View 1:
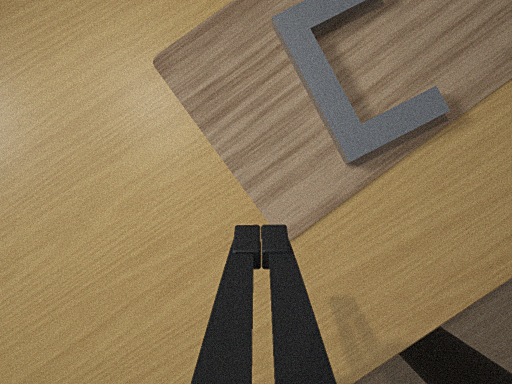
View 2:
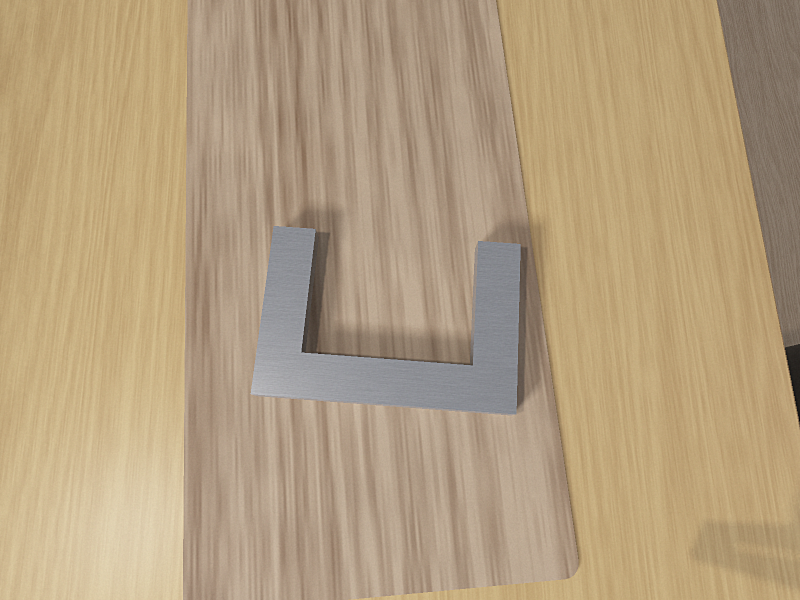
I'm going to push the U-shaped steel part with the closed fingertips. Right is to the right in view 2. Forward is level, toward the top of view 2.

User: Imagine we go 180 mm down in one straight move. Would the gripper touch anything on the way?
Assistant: Yes.
